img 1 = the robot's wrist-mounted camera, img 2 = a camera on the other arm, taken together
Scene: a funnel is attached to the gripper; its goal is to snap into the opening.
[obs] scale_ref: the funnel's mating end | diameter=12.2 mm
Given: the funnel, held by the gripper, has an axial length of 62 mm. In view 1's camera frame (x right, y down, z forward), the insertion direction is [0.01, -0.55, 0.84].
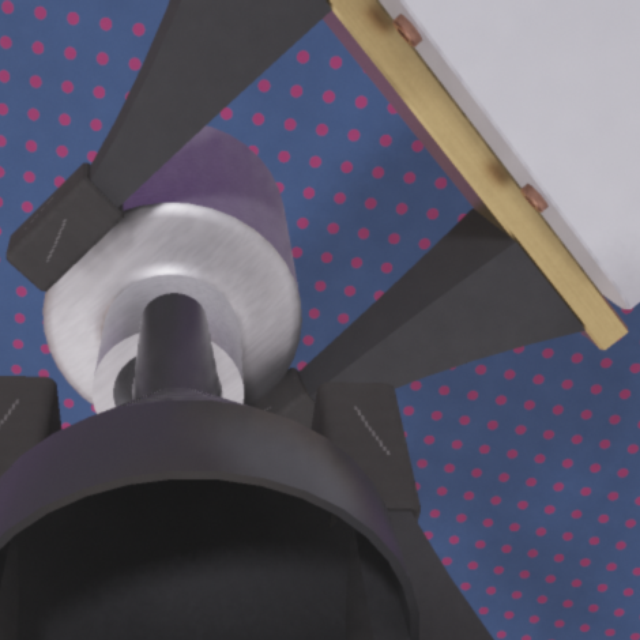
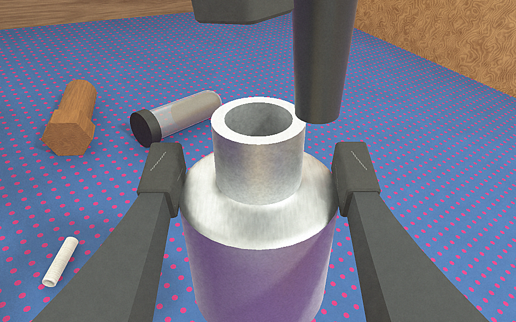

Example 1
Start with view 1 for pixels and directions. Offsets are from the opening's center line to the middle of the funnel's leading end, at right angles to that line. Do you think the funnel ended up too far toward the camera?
Yes
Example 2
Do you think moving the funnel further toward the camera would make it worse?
Yes
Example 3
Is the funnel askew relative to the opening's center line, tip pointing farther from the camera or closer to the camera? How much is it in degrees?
Farther, 0.1°
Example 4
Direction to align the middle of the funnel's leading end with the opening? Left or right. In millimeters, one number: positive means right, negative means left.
-0.2
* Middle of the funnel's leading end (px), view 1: (174, 322)
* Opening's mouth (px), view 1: (167, 395)
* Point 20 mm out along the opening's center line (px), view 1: (162, 469)
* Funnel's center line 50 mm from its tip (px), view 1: (182, 561)
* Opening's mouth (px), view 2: (258, 118)
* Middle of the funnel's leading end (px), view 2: (316, 112)
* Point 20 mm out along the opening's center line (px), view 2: (258, 43)
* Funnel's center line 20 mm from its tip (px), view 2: (323, 19)
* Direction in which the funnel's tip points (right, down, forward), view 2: [0.04, 0.79, 0.61]
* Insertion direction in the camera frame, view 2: [0.00, 0.81, 0.58]
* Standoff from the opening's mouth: 9.4 mm
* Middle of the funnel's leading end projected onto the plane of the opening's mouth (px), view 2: (313, 147)
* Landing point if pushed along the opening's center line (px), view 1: (175, 293)
